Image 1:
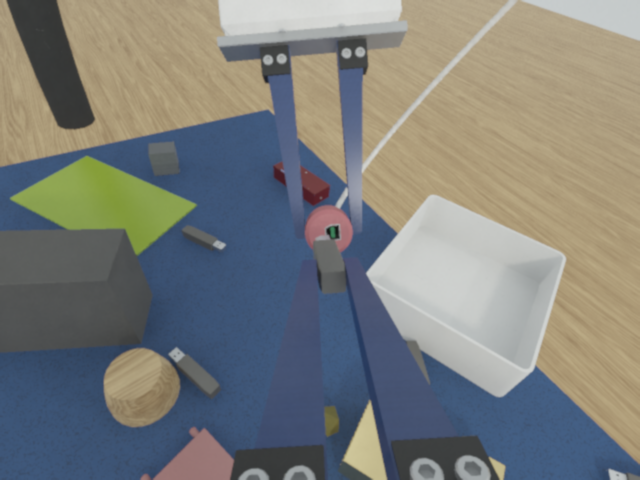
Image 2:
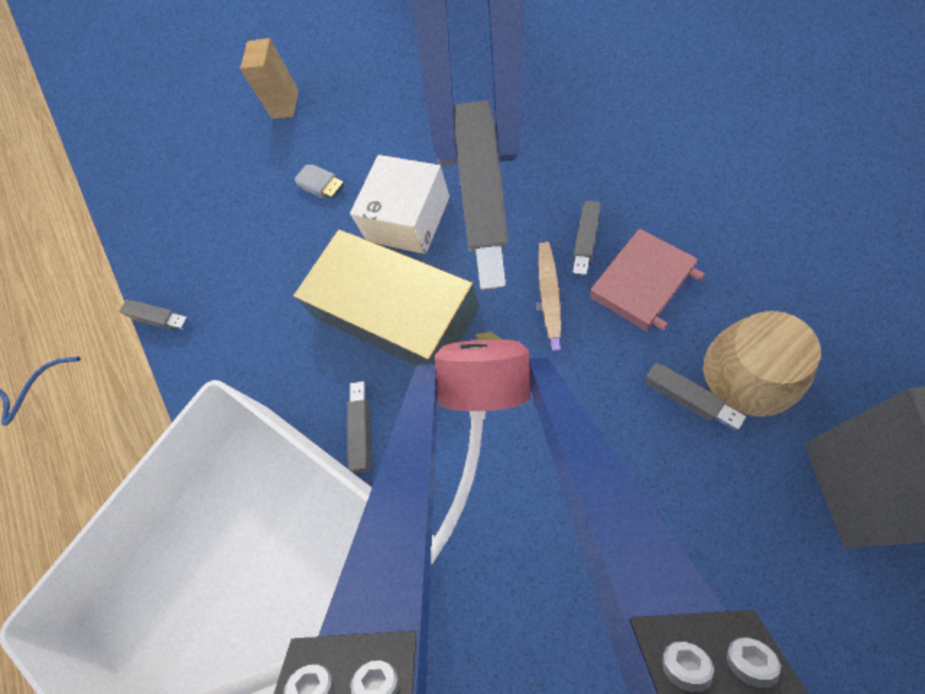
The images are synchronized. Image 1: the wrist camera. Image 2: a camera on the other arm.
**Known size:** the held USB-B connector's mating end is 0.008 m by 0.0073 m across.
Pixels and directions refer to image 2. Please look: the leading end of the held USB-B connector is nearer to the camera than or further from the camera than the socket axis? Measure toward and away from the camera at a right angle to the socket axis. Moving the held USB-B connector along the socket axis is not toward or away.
further
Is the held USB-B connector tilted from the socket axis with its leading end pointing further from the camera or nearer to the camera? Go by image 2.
nearer
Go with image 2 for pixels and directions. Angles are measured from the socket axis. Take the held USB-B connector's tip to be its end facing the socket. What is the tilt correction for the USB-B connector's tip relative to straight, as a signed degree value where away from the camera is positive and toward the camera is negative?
+3.7°
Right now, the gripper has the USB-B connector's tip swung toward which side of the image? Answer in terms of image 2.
Right
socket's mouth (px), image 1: [332, 232]
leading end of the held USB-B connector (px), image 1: [322, 242]
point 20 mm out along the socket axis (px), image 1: [334, 241]
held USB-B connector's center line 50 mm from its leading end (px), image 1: [333, 280]
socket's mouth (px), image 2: [473, 346]
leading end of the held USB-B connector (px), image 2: [492, 288]
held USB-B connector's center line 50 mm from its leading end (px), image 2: [472, 115]
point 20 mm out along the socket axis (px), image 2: [469, 279]
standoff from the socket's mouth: 17.0 mm
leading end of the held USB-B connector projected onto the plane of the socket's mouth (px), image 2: [495, 344]
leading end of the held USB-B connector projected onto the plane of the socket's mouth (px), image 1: [321, 234]
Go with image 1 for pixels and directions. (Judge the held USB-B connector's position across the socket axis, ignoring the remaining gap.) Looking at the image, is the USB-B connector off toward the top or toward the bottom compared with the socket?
It's off toward the bottom of the image.
